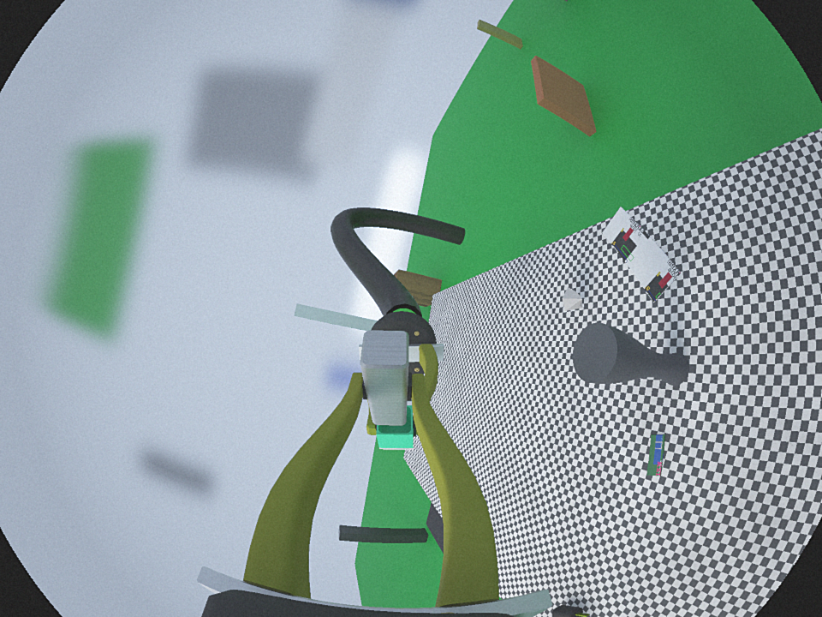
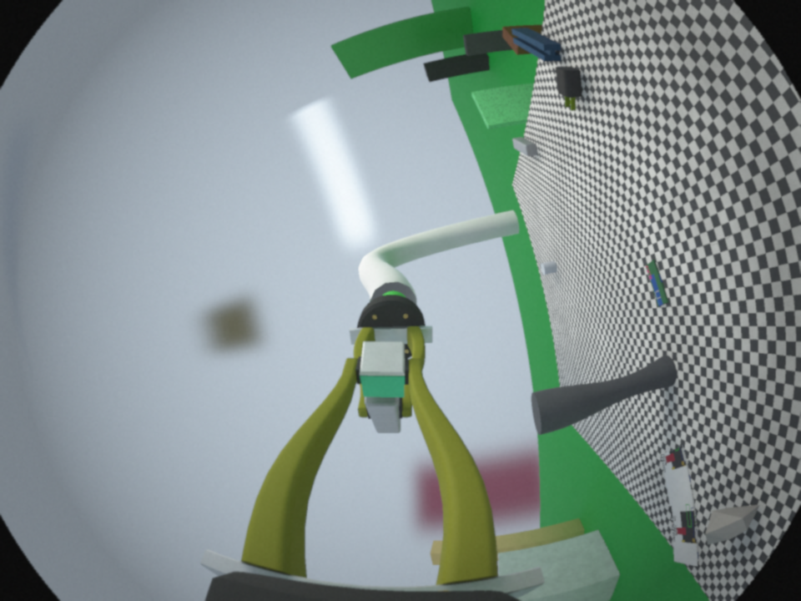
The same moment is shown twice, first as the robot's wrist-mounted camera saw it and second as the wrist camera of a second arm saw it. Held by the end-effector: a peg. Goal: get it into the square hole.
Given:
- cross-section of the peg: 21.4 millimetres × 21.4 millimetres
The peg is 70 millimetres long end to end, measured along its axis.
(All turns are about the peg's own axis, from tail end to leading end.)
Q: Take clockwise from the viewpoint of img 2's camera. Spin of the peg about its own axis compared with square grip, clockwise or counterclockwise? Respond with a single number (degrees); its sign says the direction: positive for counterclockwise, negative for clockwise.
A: 0
